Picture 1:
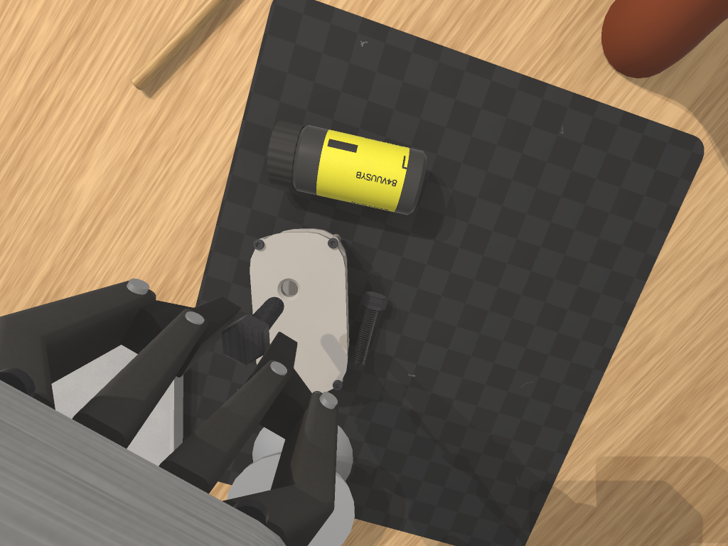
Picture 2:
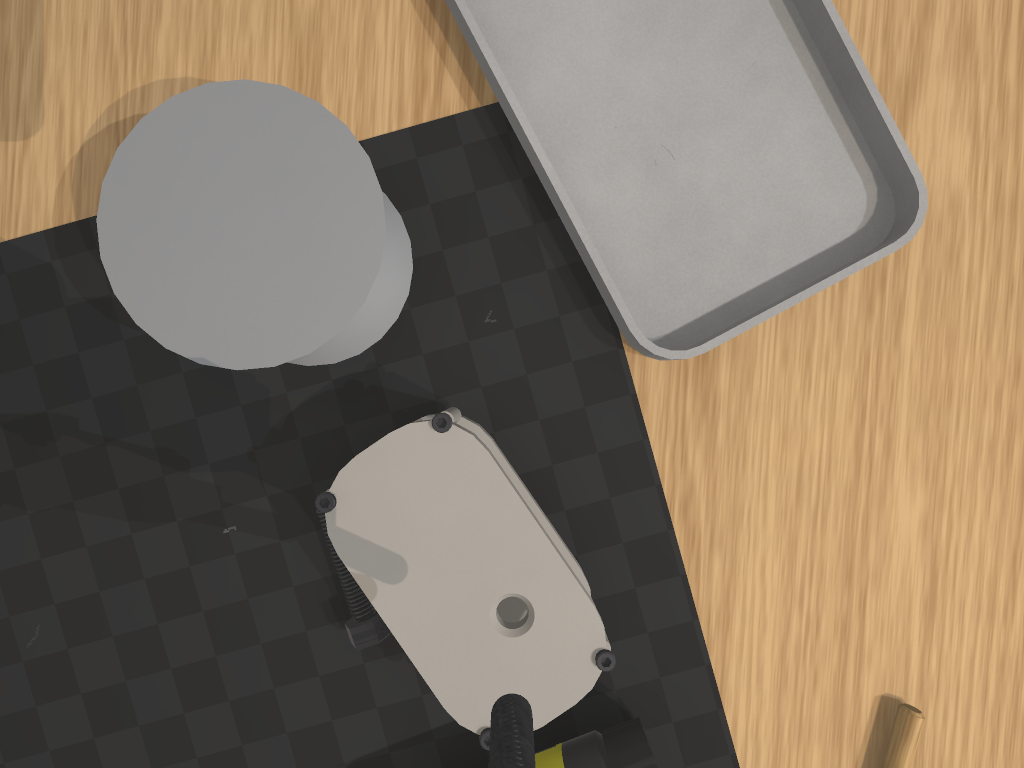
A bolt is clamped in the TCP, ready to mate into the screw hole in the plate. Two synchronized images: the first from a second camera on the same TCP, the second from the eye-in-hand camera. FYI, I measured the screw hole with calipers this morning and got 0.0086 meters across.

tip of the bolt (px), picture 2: [511, 712]
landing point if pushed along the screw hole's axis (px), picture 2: [511, 622]
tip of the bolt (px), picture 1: [274, 306]
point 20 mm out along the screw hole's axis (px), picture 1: [280, 299]
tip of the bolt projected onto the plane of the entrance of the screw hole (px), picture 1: [291, 286]
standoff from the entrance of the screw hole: 36.8 mm
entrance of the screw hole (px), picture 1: [288, 289]
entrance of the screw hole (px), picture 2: [512, 615]
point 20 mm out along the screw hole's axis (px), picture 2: [512, 655]
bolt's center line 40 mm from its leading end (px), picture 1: [245, 341]

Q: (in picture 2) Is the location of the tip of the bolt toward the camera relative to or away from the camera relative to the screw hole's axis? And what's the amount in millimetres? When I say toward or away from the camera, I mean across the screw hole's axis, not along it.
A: away, 2.0 mm

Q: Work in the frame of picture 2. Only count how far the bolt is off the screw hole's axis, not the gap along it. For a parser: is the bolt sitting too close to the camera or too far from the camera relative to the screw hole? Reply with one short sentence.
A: It is too far from the camera.
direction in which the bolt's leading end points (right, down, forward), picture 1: [-0.01, -0.18, 0.98]

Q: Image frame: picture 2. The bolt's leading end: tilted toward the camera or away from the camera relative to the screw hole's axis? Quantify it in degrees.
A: 0°
